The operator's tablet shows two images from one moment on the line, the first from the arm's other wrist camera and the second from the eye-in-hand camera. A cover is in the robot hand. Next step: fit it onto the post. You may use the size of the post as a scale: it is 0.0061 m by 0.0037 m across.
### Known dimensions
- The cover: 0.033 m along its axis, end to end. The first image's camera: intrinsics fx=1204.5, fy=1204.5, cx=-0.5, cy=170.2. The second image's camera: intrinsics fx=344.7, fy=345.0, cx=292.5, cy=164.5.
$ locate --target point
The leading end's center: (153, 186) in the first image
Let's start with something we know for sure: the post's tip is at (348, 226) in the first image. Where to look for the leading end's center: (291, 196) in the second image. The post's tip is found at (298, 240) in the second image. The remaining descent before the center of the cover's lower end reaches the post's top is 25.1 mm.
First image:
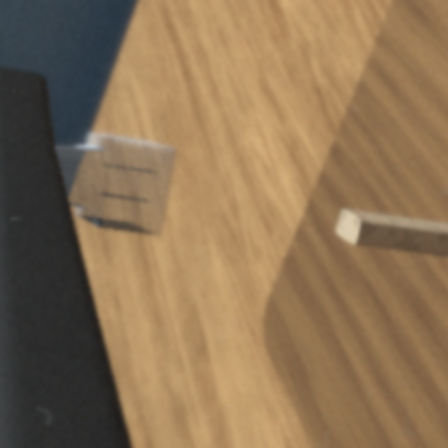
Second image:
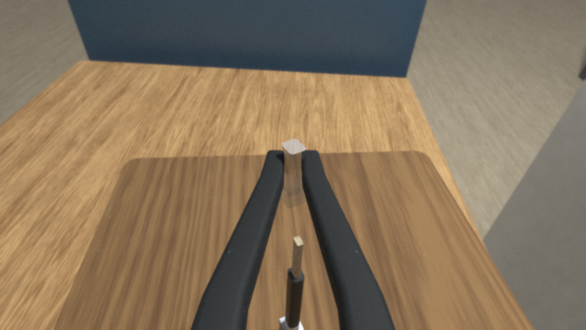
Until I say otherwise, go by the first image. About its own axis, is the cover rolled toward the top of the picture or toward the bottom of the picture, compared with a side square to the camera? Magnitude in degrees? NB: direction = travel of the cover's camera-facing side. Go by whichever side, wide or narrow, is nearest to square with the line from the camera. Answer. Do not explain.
4.0° down

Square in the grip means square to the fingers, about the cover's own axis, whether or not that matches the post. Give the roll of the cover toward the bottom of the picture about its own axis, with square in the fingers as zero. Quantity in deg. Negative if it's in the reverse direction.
-30.8

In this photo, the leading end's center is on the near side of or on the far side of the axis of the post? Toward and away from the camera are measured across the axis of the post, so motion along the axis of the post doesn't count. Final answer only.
Far side

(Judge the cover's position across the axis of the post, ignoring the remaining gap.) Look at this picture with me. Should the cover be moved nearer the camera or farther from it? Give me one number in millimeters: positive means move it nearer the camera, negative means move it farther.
+11 mm

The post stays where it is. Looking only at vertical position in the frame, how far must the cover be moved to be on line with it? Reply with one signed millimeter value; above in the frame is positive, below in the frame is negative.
-2 mm

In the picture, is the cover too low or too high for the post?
It's too high in the picture.

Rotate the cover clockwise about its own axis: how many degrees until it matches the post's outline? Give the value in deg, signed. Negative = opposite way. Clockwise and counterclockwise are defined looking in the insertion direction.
7.4
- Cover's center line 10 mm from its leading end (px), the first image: (86, 177)
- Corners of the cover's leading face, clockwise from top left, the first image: (144, 140), (177, 148), (162, 237), (130, 221)
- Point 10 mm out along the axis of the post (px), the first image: (281, 217)
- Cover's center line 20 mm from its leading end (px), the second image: (292, 167)
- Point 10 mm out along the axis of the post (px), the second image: (299, 229)
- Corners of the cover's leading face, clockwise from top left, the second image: (274, 191), (294, 183), (308, 200), (288, 209)
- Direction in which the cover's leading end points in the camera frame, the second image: [-0.04, 0.76, 0.65]
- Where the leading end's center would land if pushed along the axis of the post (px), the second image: (289, 226)
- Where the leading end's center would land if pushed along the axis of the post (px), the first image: (313, 209)
